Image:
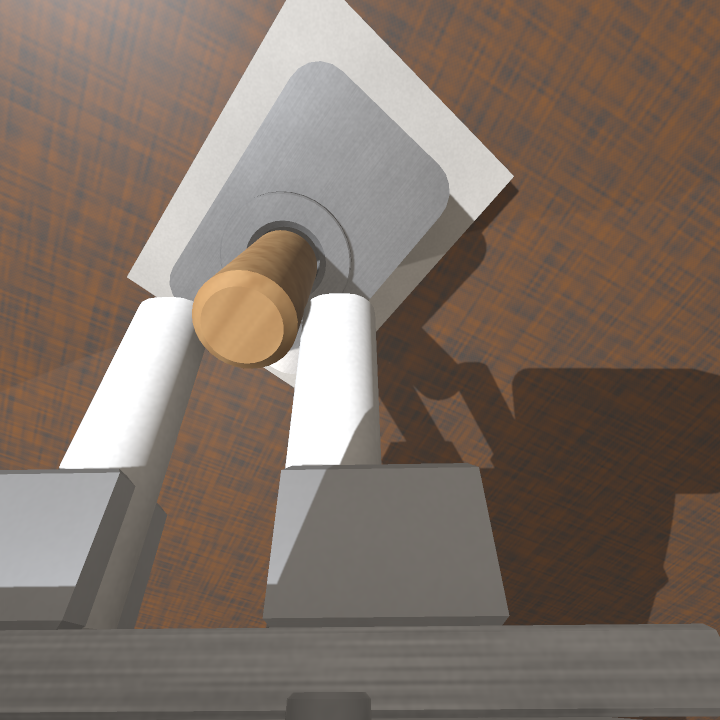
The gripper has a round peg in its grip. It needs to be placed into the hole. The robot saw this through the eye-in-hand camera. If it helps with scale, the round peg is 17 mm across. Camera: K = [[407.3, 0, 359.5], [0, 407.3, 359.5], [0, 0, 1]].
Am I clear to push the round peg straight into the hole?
Yes. It's lined up and straight, so push it straight in.
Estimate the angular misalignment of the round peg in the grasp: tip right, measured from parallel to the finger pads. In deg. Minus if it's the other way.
-1
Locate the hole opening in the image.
(285, 262)
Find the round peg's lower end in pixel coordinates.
(284, 263)
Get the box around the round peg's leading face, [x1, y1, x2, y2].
[259, 237, 309, 288]
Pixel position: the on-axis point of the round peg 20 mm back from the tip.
(270, 284)
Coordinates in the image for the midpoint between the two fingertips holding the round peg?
(258, 313)
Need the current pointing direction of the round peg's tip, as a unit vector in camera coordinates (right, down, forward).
[-0.02, -0.44, 0.90]
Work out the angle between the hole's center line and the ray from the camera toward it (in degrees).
15 degrees
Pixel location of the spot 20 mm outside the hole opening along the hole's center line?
(272, 283)
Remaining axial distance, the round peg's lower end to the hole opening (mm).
1.2 mm
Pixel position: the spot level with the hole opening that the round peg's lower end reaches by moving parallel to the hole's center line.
(285, 262)
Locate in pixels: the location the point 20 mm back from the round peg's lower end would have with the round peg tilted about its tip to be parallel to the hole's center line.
(270, 284)
